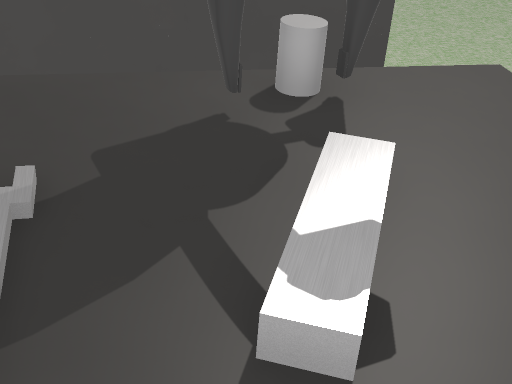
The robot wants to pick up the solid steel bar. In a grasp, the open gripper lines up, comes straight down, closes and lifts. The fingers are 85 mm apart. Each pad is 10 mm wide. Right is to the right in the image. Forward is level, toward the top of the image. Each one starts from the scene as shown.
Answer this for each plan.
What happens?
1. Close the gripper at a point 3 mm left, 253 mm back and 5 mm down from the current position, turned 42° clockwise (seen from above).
It swings in the fingers, since they grip too far from its center of mass.
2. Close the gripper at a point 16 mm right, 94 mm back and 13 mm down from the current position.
It slips out as the fingers close.
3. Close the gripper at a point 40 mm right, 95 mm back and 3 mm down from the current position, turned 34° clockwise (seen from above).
A finger catches its edge, and pushes it aside.
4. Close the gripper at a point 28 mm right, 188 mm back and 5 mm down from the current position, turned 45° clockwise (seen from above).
It's held firmly, and lifts cleanly.
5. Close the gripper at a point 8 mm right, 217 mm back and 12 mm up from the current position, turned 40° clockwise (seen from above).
The fingers miss it, and close on air.
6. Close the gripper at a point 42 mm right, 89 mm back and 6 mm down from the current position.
A finger catches its edge, and pushes it aside.
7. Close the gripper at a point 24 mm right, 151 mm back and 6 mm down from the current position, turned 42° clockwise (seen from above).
It swings in the fingers, since they grip too far from its center of mass.
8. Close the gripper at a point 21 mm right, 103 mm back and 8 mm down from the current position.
It slips out as the fingers close.
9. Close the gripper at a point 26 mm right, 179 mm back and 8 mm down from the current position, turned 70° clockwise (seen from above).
It swings in the fingers, since they grip too far from its center of mass.
